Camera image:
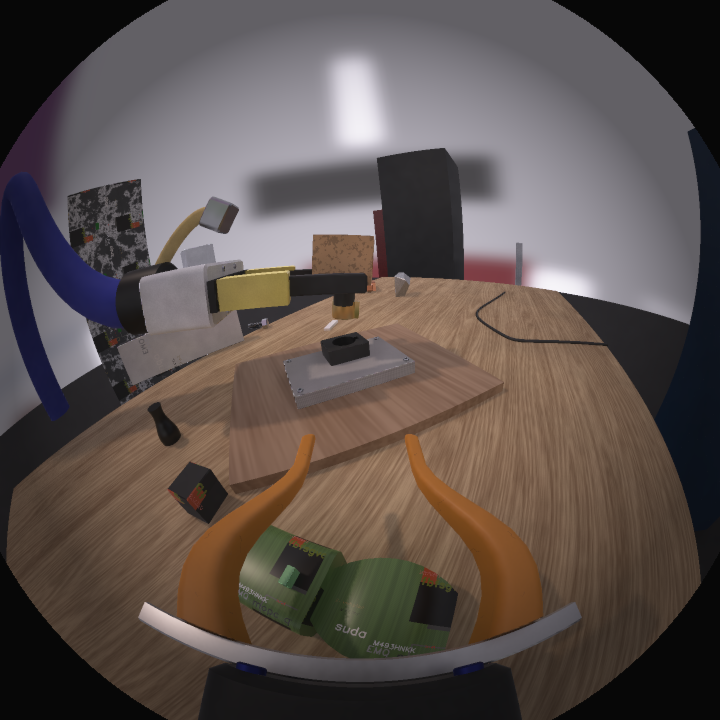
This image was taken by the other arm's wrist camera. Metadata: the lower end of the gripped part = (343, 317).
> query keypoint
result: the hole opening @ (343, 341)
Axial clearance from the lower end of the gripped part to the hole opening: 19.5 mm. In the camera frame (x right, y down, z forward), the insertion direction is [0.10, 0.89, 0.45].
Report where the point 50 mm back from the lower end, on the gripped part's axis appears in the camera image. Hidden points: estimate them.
(345, 262)
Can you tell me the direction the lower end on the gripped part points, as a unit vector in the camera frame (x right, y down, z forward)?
[-0.05, 0.92, 0.39]
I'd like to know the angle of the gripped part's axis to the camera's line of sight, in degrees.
77°
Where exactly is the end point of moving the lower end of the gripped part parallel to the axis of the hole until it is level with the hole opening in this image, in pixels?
(346, 337)
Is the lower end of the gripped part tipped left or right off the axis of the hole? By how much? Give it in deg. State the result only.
left, 9°
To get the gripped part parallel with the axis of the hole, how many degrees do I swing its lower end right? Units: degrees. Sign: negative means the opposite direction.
9
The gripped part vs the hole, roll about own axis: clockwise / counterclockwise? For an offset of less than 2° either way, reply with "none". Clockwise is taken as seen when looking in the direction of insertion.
clockwise
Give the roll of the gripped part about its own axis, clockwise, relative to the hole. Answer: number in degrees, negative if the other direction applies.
27
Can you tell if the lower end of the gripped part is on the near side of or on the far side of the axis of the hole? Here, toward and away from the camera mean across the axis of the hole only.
far side
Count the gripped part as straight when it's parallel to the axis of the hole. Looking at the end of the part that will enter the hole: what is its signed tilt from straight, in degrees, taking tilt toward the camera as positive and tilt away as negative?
3°
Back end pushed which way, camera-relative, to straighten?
Toward the camera.
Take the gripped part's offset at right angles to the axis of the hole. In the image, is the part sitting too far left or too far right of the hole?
Right
